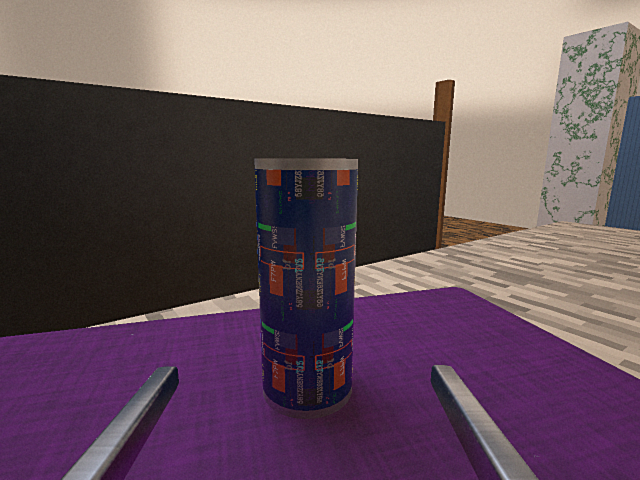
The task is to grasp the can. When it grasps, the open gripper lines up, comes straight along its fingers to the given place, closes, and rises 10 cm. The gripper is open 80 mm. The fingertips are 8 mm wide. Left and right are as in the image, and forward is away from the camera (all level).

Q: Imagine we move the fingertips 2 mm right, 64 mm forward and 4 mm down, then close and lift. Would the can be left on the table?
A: Yes.

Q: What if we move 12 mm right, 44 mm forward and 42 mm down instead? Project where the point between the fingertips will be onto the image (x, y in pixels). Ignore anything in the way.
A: (335, 398)

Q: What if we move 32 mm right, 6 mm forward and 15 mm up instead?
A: (403, 324)

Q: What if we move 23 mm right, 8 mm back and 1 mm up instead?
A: (381, 390)

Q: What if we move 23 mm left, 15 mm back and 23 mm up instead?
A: (212, 330)

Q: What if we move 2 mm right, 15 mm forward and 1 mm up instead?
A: (311, 348)

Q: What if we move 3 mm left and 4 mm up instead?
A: (295, 362)

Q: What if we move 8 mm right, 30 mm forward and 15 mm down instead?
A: (328, 364)
